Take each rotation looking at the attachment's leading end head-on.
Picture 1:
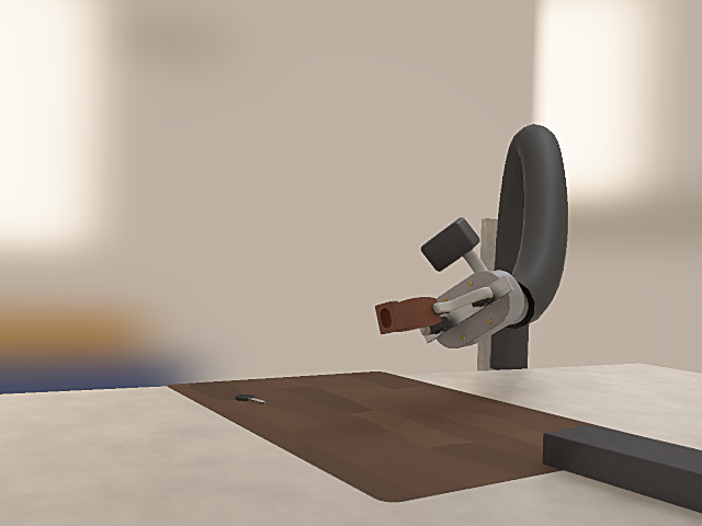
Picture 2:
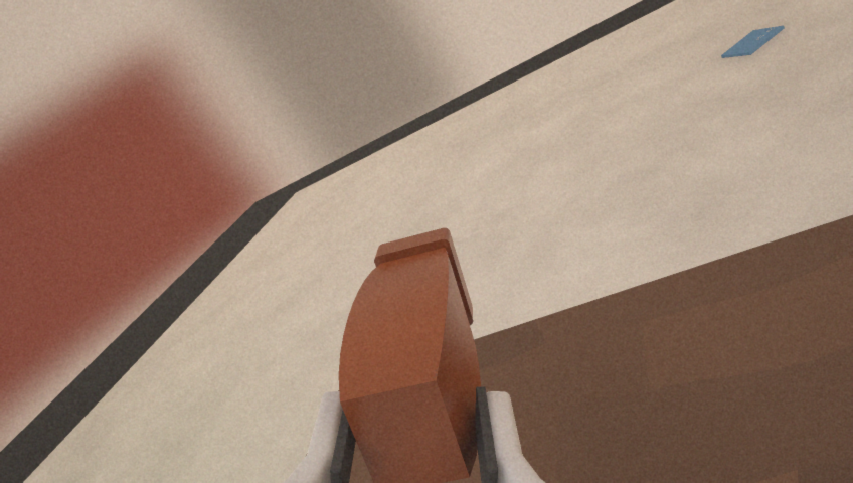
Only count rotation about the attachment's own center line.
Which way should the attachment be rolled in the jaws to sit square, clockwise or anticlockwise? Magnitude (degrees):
17° anticlockwise
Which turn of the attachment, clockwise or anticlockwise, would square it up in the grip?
Anticlockwise
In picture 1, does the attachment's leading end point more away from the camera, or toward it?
Toward
